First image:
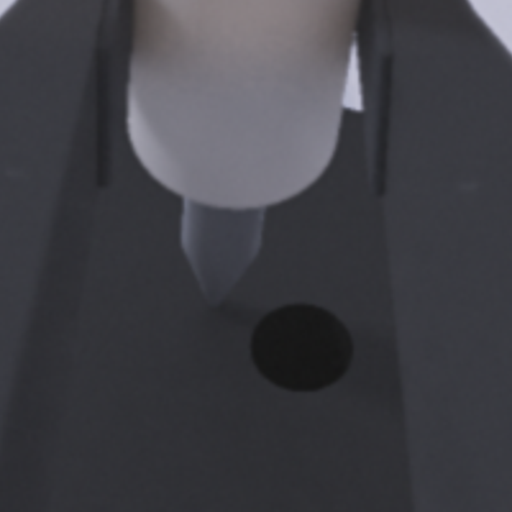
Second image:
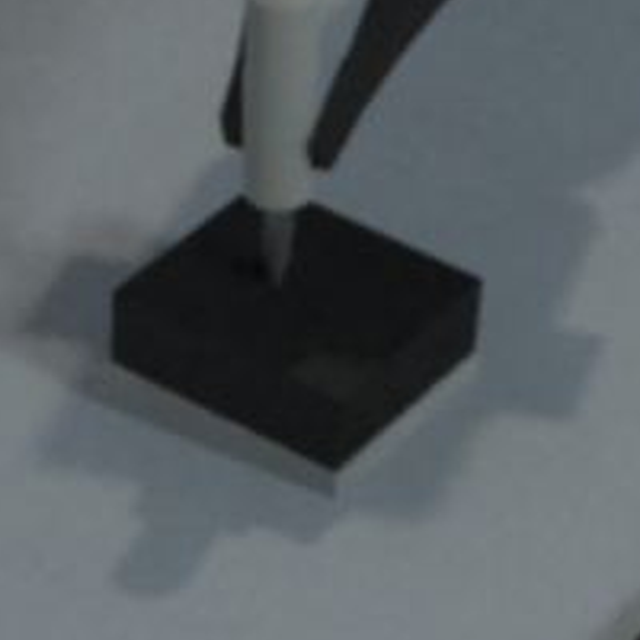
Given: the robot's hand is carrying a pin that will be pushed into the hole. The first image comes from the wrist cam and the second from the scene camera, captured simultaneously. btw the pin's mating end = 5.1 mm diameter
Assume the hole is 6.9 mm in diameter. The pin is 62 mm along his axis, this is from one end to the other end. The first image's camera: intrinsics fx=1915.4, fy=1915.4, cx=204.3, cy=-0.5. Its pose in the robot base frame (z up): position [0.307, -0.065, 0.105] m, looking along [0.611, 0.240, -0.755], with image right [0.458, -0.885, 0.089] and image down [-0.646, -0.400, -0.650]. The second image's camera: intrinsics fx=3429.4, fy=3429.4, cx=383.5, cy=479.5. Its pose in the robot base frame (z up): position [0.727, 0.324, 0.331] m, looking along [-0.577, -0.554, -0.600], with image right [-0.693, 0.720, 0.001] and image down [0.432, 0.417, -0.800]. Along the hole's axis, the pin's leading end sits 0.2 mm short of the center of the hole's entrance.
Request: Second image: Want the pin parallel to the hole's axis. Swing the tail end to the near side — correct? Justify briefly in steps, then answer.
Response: Tip at (276, 286)
50 mm back along its center line: (281, 41)
If it were straight, that would be at (292, 47)
The difference has a component of 6.2 px to the far side
At about 3.22 px/mm, that's 6.2 / 3.22 = 1.9 mm
Its tail end leans asin(1.9 / 50) = 2° that way, so its tip points to the near side
Final answer: Yes

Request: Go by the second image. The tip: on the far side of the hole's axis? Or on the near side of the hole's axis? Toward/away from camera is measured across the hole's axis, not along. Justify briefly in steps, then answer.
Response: The second image: tip at (276, 286), hole at (251, 268)
The first image: tip at (214, 302), hole at (301, 347)
Let g be the gap along the axis, d the offset away from the second image's camera, and s the offset to the right in the second image
s ≈ 4.6 mm
In the second image it looks -2.8 mm out along the axis: 0.81 g + 0.59 d = -2.8
In the first image it looks 2.5 mm out along the axis: 0.53 g - 0.79 d - 0.31 s = 2.5
Solving: g = 0.1 mm, d = -4.9 mm
Final answer: Near side

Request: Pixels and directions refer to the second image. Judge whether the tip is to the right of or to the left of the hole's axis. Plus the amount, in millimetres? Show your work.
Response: Tip at (276, 286), hole at (251, 268)
Gap along the axis ≈ 0.2 mm
Pushed straight in, it lands at (276, 287)
Its miss has a component of 26.1 px right
Scale that way ≈ 5.61 px/mm
Offset = 26.1 / 5.61 = 4.7 mm
Final answer: 4.7 mm right

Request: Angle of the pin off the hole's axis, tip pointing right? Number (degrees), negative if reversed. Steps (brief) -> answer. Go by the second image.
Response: Tip at (276, 286)
50 mm back along its center line: (281, 41)
If it were straight, that would be at (292, 47)
The difference has a component of 11.8 px left
At about 5.93 px/mm, that's 11.8 / 5.93 = 2.0 mm
Its tail end leans asin(2.0 / 50) = 2° that way, so its tip points right
Final answer: 2
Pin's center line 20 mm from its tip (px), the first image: (232, 124)
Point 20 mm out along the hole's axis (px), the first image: (315, 164)
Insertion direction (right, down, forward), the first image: [0.00, 0.67, 0.74]
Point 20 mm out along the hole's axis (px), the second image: (257, 176)
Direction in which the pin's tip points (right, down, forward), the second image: [-0.04, 0.79, 0.61]
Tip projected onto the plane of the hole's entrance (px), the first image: (214, 303)
